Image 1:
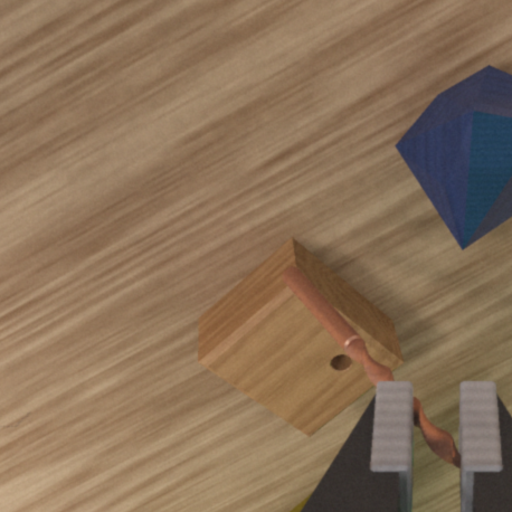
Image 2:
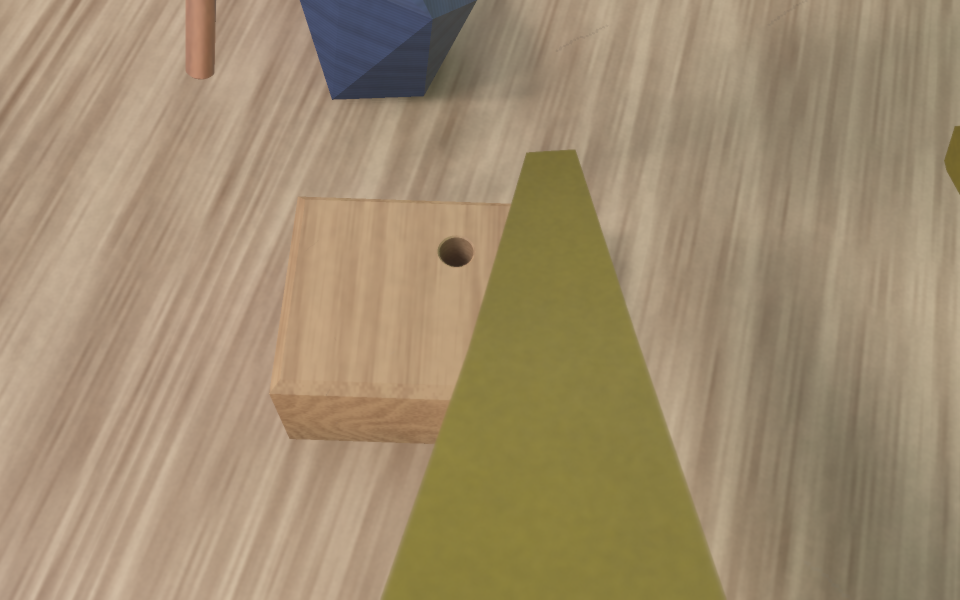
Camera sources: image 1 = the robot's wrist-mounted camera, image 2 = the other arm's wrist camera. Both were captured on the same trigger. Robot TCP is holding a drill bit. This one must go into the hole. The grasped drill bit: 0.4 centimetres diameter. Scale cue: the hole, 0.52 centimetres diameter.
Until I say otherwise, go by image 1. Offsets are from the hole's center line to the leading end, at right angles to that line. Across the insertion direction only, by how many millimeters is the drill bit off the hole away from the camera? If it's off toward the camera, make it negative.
-41 mm
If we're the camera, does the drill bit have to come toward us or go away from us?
away from us
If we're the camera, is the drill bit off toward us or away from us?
toward us
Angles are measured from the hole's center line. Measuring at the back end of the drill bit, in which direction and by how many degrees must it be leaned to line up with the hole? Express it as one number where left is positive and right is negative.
+20°
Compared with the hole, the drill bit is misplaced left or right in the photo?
Left
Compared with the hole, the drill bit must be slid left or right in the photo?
Right
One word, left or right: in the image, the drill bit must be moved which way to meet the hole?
right
